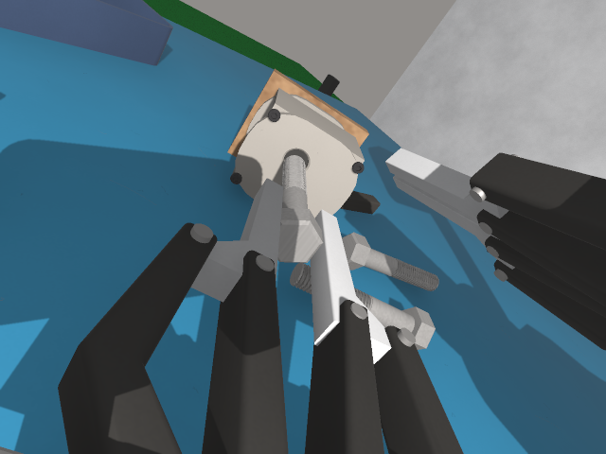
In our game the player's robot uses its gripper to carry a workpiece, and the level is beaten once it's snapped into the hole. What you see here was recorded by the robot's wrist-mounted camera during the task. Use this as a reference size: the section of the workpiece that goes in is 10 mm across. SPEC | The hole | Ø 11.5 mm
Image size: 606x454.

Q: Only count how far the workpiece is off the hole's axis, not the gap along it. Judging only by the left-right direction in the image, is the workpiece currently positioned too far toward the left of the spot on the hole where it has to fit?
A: Yes
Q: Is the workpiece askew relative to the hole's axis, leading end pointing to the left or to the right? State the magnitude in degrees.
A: 1° left
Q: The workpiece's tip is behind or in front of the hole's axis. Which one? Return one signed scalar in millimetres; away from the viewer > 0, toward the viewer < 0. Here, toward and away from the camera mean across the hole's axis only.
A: 0.0
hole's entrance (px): [296, 161]
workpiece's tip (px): [294, 165]
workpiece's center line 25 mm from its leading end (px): [294, 188]
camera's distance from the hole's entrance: 18.1 cm
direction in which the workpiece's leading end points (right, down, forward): [-0.01, -0.50, 0.86]
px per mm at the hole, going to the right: 2.2
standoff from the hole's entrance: 3.8 mm
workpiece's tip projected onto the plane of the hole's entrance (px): [294, 161]
